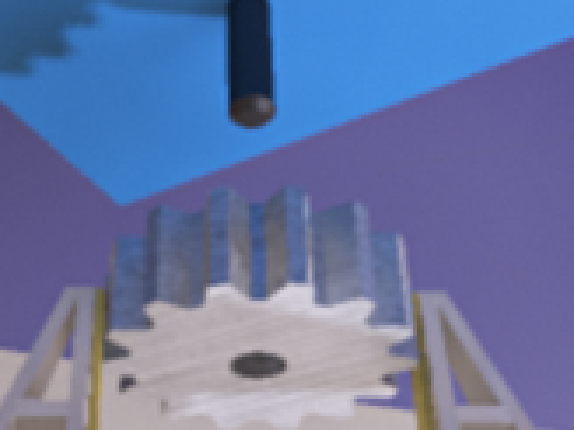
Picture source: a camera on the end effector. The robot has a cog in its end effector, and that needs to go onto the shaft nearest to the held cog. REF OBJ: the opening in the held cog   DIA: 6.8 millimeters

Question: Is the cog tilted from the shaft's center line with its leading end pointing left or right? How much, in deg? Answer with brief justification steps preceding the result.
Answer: Leading end at (255,275)
10 mm back along its center line: (257,346)
If it were straight, that would be at (258,346)
The difference has a component of 0.7 px left
At about 8.51 px/mm, that's 0.7 / 8.51 = 0.1 mm
Its tail end leans asin(0.1 / 10) = 1° that way, so its leading end points right
=> Right, 1 deg

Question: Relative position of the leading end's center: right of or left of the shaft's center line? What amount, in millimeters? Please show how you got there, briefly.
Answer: Leading end at (255,275), shaft at (251,119)
Gap along the axis ≈ 24.5 mm
Pushed straight on, it lands at (250,122)
Its miss has a component of 1.4 px left
Scale that way ≈ 7.43 px/mm
Offset = 1.4 / 7.43 = 0.2 mm
=> Left, 0.2 mm

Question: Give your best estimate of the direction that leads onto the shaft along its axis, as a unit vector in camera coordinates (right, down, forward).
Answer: [0.01, -0.85, 0.53]

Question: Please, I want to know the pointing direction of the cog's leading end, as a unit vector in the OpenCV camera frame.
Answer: [0.02, -0.85, 0.53]

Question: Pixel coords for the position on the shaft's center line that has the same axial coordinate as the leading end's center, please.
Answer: (257,272)

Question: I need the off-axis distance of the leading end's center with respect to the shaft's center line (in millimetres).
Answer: 0.6 mm
